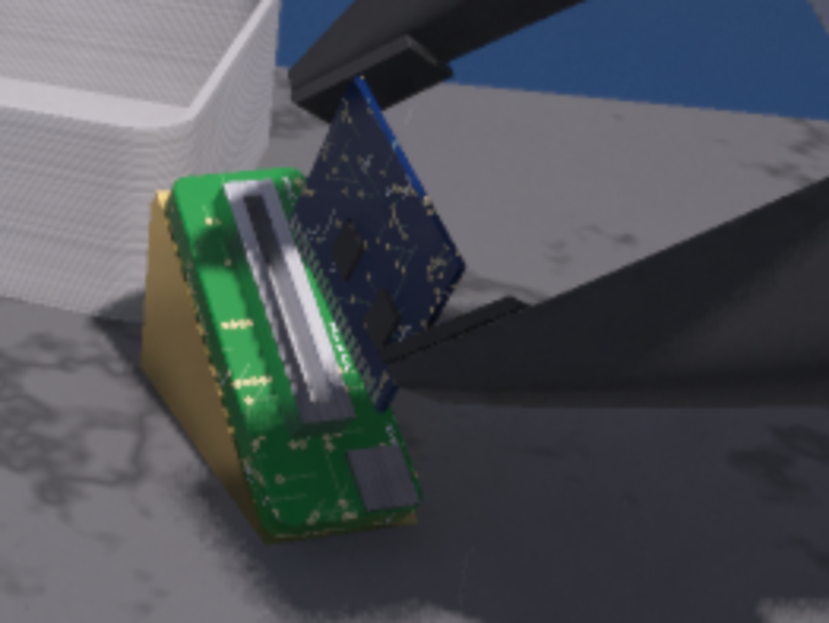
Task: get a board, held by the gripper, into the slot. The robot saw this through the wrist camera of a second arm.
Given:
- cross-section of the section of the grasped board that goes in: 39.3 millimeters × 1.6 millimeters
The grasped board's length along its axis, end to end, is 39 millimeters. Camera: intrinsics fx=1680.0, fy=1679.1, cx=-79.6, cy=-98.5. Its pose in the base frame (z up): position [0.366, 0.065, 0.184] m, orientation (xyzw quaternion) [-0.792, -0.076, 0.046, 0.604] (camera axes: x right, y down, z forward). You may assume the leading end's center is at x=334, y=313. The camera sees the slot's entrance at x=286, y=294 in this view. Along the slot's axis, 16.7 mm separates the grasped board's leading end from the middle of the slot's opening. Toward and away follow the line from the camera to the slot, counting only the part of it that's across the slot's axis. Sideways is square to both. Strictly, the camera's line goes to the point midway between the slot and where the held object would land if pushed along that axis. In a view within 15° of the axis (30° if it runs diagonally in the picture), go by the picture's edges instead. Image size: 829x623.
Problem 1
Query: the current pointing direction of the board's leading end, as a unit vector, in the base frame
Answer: [-0.19, 0.38, -0.90]
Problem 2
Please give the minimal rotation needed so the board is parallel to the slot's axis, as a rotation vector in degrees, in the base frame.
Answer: [10, 3, -1]
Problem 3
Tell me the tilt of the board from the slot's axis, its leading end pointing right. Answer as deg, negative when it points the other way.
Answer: 7
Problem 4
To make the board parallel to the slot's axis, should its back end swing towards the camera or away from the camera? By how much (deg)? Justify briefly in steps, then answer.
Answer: Leading end at x=334, y=313
30 mm back along its center line: x=389, y=200
If it were straight, that would be at x=399, y=229
The difference has a component of 19.8 px away from the camera
At about 4.97 px/mm, that's 19.8 / 4.97 = 4.0 mm
Its back end leans asin(4.0 / 30) = 8° that way, so its leading end points towards the camera
=> 8° towards
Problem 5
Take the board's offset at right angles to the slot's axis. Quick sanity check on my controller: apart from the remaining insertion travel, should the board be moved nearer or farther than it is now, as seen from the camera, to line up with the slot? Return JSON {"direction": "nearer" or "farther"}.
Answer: {"direction": "farther"}
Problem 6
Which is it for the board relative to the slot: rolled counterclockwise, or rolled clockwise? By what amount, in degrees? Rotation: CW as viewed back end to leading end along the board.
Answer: 0°
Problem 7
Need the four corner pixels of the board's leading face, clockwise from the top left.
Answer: x=287, y=224, x=295, y=223, x=385, y=412, x=376, y=413
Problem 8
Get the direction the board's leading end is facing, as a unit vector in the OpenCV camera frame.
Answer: [-0.14, 0.76, 0.63]
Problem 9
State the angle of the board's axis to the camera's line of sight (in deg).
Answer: 42
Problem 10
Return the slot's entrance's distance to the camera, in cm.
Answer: 32.3 cm
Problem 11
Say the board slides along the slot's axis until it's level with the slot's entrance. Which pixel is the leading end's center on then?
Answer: x=302, y=354
